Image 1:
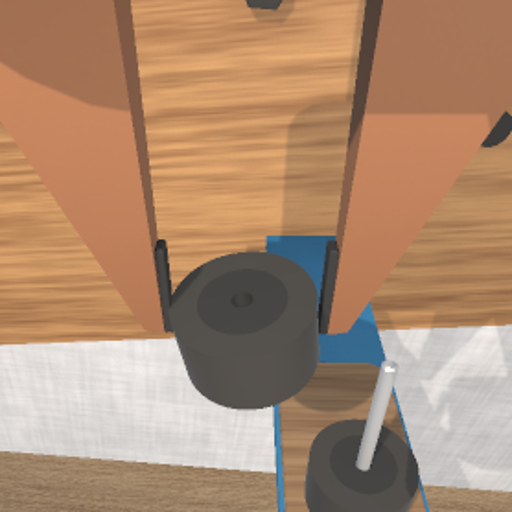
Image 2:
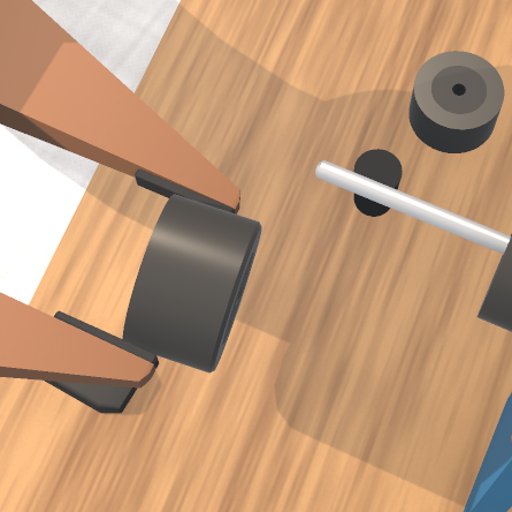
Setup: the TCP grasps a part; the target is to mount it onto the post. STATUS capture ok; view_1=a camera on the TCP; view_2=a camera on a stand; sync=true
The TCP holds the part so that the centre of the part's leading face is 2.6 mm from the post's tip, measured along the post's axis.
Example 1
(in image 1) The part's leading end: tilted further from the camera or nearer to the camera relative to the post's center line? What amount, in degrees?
7° further
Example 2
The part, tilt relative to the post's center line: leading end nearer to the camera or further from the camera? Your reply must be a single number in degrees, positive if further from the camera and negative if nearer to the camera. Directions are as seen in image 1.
7
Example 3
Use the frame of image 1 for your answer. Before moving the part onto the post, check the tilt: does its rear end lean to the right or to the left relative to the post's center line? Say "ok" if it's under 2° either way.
Left
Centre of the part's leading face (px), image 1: (252, 354)
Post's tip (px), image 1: (390, 364)
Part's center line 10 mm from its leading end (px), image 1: (246, 327)
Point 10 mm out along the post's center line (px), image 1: (398, 334)
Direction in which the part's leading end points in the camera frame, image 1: [0.14, 0.69, 0.71]
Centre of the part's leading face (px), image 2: (238, 298)
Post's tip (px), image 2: (317, 167)
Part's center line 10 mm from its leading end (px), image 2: (191, 283)
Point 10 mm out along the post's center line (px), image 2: (274, 150)
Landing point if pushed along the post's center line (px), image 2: (249, 303)
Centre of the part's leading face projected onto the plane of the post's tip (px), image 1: (251, 362)
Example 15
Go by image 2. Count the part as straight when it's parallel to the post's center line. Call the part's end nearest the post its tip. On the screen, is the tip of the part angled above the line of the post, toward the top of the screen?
Yes
